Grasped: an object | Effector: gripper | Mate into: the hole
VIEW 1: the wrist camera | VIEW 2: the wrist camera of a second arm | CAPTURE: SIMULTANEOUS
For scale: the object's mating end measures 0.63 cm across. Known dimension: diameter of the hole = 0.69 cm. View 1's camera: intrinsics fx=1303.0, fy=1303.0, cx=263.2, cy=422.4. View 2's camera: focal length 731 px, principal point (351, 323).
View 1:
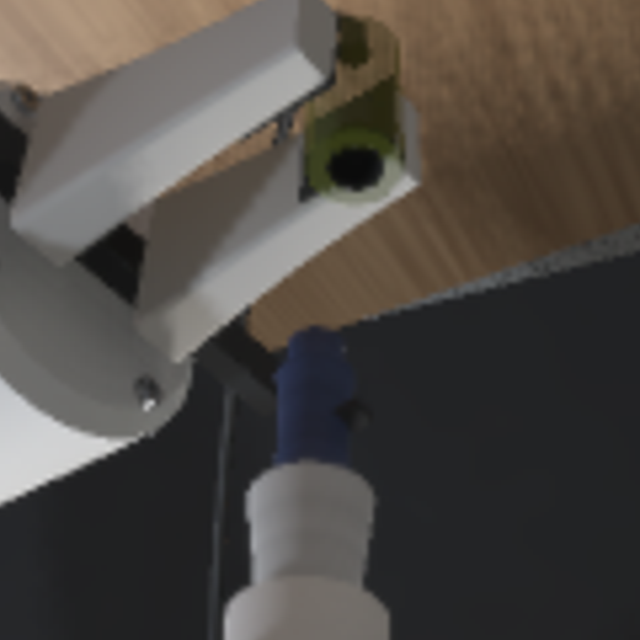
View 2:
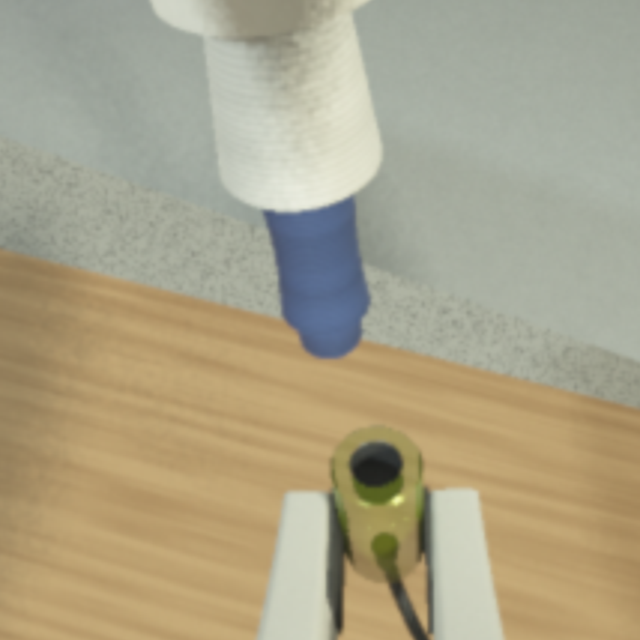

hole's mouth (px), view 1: (355, 168)
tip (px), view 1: (316, 344)
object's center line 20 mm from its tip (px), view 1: (311, 491)
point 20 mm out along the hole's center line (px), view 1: (357, 281)
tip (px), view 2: (331, 335)
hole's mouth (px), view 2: (376, 463)
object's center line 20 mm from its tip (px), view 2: (302, 170)
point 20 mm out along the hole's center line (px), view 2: (365, 368)
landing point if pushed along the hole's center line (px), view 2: (355, 488)
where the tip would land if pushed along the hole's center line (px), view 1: (318, 169)

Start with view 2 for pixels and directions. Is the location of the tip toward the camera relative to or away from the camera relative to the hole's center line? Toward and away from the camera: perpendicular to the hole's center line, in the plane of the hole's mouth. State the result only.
toward

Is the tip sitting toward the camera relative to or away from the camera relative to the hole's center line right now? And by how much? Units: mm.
3.3 mm toward

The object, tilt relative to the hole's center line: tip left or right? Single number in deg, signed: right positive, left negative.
1

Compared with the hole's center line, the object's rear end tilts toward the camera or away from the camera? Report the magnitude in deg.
1 degree toward

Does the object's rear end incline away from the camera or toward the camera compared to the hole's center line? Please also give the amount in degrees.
1 degree toward

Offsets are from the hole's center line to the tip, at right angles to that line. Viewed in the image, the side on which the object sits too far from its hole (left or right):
Left

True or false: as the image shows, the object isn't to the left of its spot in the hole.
False

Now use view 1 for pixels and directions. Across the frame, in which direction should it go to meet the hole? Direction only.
right

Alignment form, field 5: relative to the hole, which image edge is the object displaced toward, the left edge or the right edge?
Left edge
